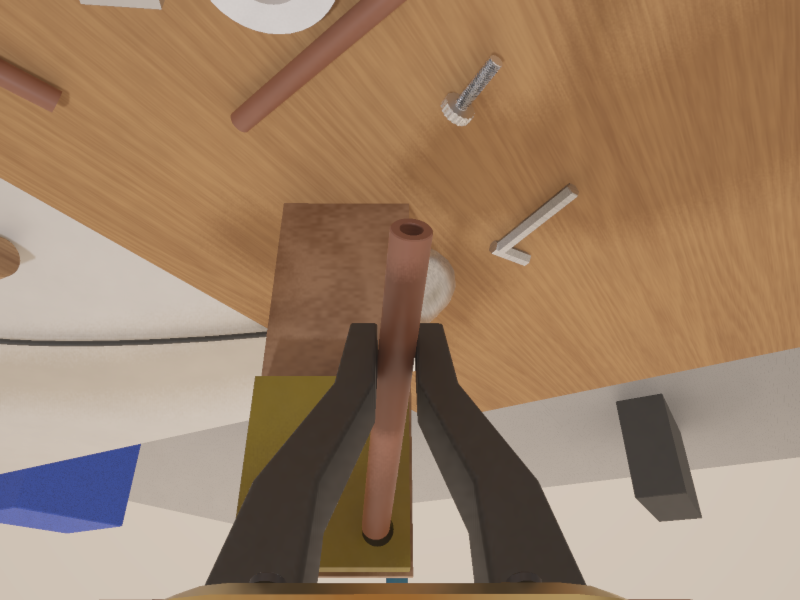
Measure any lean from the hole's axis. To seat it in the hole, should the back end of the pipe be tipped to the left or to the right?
left
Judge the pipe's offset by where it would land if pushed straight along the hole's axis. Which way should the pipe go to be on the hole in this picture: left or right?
right
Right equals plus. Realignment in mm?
0.6 mm
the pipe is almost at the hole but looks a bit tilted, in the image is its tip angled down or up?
its tip is angled down.
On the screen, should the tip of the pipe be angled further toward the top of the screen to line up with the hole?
Yes
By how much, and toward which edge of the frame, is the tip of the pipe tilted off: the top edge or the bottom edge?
21° toward the bottom edge
